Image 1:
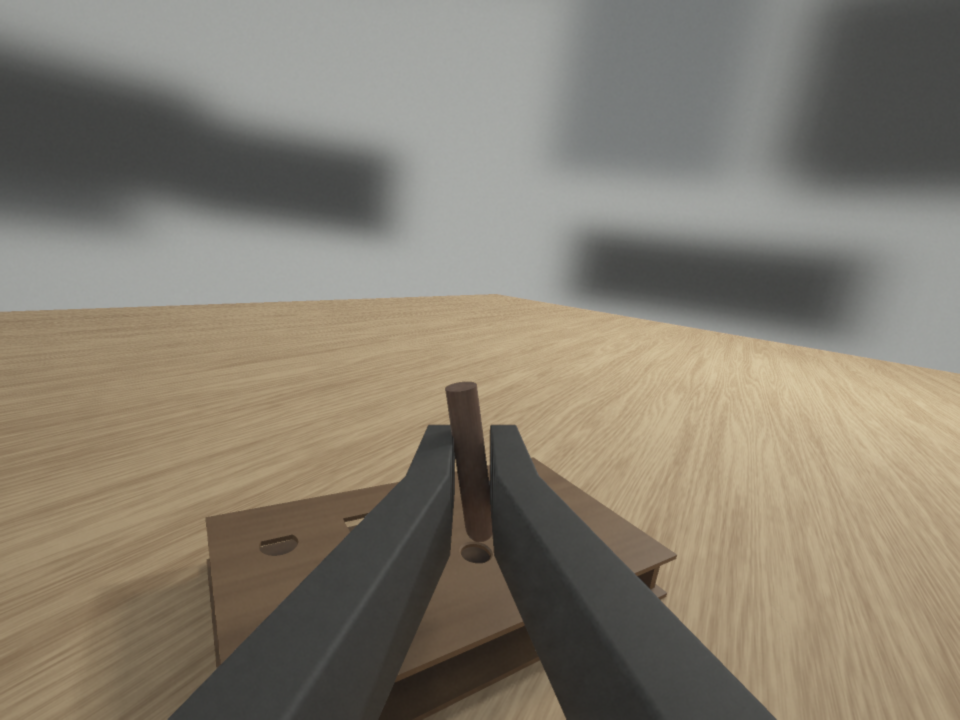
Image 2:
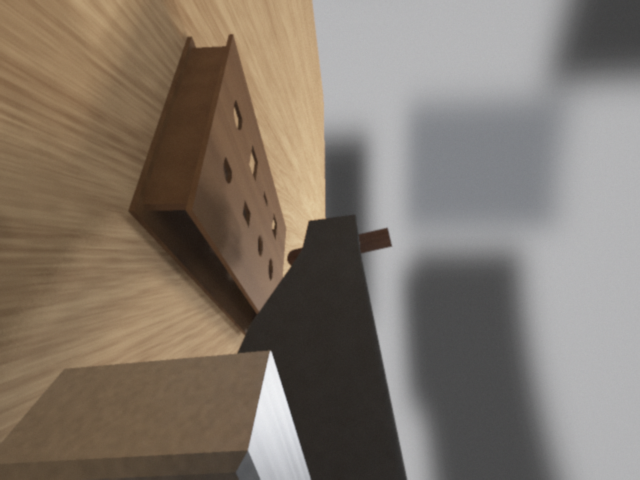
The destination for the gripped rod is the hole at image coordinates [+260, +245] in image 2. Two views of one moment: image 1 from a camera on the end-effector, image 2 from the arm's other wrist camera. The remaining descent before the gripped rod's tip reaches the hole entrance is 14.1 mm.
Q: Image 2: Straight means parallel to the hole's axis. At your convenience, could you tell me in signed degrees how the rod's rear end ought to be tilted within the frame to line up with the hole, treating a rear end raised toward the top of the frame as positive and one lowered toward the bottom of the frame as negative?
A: -12°

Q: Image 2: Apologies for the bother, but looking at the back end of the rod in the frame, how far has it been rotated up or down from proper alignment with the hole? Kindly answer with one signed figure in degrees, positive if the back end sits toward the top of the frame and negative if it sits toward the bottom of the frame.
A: +12°

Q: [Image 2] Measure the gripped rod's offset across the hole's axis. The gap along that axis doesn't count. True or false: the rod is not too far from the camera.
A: True

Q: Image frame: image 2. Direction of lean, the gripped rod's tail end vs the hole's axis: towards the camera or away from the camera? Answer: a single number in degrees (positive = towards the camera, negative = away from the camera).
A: 7

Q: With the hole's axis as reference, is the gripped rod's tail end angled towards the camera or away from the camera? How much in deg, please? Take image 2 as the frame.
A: 7° towards

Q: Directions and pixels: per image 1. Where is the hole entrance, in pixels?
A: (475, 552)

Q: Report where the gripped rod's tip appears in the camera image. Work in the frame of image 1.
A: (481, 539)

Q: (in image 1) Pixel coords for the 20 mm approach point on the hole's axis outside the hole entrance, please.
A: (484, 492)

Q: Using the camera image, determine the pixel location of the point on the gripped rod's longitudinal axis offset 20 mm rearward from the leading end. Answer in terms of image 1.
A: (472, 471)

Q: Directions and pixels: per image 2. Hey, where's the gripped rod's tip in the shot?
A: (287, 260)

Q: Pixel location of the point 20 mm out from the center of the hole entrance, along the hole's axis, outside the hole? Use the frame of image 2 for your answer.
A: (304, 244)

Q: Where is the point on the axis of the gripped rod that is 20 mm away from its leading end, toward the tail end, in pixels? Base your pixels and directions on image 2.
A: (334, 249)

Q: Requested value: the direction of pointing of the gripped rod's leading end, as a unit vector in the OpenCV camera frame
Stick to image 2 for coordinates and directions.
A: [-0.96, 0.22, 0.18]

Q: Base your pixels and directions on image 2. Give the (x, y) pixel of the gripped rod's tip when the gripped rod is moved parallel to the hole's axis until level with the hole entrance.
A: (254, 260)

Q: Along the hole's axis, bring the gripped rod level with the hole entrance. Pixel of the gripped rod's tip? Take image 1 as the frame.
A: (475, 583)

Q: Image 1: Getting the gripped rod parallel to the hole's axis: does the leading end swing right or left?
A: Left

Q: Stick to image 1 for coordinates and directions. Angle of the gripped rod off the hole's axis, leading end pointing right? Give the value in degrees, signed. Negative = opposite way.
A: 14

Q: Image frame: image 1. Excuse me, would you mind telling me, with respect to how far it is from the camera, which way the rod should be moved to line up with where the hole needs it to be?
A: Farther from the camera

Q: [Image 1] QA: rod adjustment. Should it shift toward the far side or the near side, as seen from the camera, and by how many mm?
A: Far side, 13 mm
